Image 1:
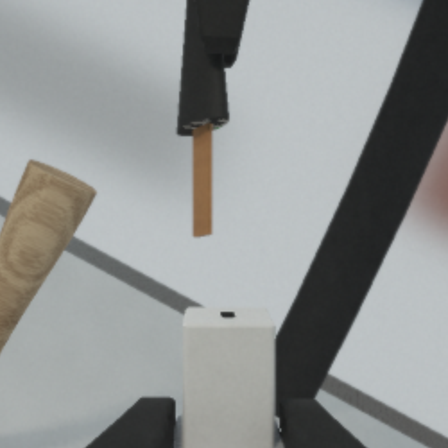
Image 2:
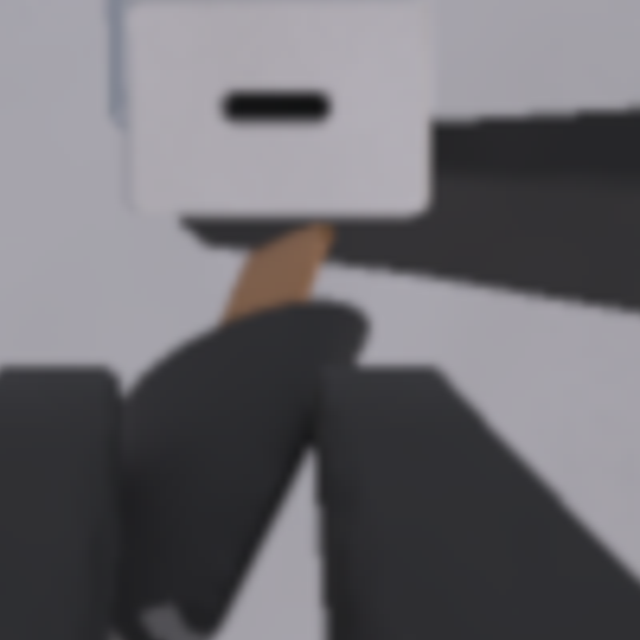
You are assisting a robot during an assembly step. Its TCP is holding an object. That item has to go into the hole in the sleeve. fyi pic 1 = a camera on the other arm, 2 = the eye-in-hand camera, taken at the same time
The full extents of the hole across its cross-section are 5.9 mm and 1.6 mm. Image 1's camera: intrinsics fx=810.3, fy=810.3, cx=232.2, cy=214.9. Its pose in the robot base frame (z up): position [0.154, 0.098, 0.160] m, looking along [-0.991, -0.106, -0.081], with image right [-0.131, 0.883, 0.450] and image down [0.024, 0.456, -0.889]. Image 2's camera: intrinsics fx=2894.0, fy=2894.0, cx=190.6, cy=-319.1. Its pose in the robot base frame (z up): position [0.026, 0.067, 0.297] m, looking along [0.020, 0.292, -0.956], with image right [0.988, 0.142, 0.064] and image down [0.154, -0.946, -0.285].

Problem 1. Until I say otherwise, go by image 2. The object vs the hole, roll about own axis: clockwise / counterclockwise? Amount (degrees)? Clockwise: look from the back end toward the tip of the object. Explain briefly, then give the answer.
Across its tip, its midline runs from (283, 238) to (291, 253)
Matched to the hole, that would run from (287, 238) to (287, 254)
So it's rolled about 29° counterclockwise
So: Counterclockwise, 29 deg
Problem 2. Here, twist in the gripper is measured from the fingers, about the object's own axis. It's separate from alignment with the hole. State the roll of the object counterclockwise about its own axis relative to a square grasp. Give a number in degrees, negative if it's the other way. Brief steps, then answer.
Across its tip, its midline runs from (283, 238) to (291, 253)
Square in the fingers, that would run from (287, 238) to (287, 254)
So it's rolled about 29° counterclockwise
So: +29
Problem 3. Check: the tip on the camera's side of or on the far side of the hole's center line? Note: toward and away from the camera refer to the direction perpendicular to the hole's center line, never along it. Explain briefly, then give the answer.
Image 2: tip at (287, 246), hole at (276, 107)
Image 1: tip at (202, 235), hole at (227, 314)
Let g be the gap along the axis, d the offset away from image 2's camera, and s the offset to the right in image 2
s ≈ 0.1 mm
In image 2 it looks 7.1 mm out along the axis: 0.31 g + 0.95 d = 7.1
In image 1 it looks 11.3 mm out along the axis: 0.99 g - 0.01 d - 0.15 s = 11.3
Solving: g = 11.5 mm, d = 3.7 mm
So: Far side
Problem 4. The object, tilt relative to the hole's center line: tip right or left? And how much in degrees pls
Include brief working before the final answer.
Tip at (287, 246)
30 mm back along its center line: (193, 510)
If it were straight, that would be at (306, 507)
The difference has a component of 113.1 px left
At about 24.1 px/mm, that's 113.1 / 24.1 = 4.7 mm
Its back end leans asin(4.7 / 30) = 9° that way, so its tip points right
So: Right, 9 deg
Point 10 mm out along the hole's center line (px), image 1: (228, 245)
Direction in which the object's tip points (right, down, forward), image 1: [0.01, 0.99, -0.13]
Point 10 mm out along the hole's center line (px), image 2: (280, 167)
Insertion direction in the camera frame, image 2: [0.01, -0.17, 0.99]
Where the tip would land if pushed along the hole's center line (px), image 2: (281, 171)
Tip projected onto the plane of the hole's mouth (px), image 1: (202, 314)
